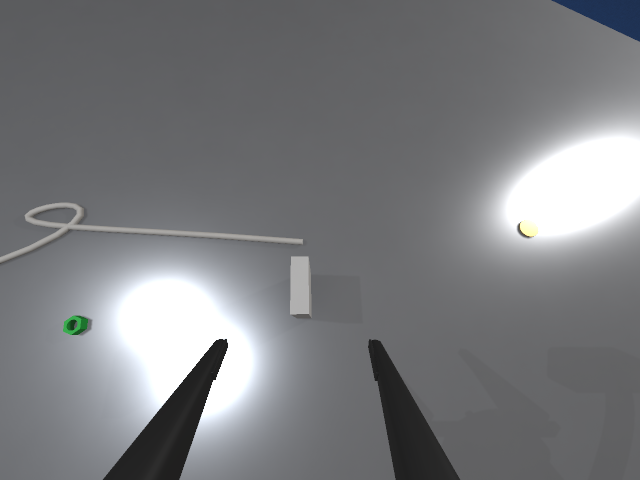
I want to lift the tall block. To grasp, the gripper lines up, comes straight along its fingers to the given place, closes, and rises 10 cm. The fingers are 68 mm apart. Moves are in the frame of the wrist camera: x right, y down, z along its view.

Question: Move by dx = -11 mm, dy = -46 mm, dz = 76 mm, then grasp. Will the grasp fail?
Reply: Yes.

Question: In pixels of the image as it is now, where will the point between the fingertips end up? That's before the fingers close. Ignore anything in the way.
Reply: (292, 244)
